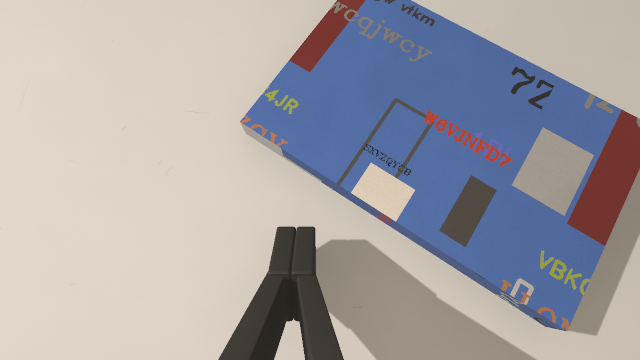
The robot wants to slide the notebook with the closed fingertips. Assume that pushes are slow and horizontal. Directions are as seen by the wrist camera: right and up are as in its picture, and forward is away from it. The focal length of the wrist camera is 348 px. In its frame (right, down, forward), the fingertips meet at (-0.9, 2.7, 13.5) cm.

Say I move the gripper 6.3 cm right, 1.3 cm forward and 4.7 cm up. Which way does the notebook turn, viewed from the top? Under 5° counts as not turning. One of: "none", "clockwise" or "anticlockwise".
none
